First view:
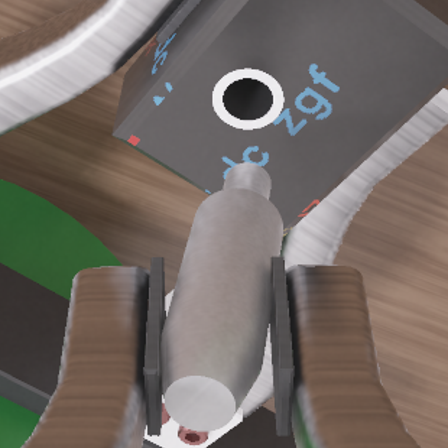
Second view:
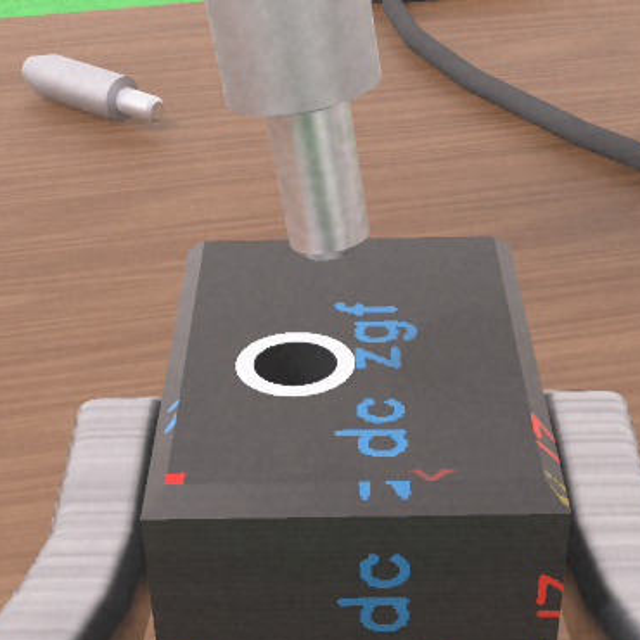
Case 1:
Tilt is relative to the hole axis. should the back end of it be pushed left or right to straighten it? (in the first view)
right

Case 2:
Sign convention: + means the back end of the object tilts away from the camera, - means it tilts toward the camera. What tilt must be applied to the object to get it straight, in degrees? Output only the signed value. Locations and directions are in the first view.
+9

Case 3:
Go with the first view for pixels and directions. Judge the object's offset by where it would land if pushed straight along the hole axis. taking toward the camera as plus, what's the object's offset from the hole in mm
-4 mm

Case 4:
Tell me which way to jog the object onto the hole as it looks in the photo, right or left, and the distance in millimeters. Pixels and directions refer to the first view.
Left, 1 millimeter
